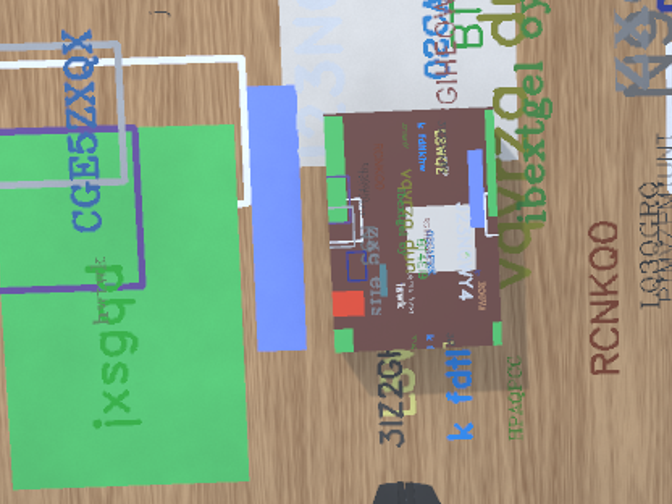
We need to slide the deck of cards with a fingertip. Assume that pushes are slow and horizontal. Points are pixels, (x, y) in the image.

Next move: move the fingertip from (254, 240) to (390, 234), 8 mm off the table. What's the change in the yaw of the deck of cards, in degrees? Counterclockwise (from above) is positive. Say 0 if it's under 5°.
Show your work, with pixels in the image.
In the image, it goes mostly right.
The center of mass is at (411, 232).
The push's line passes through the center of mass.
Pushing right, through the center of mass, slides it with almost no turn.
Answer: 0
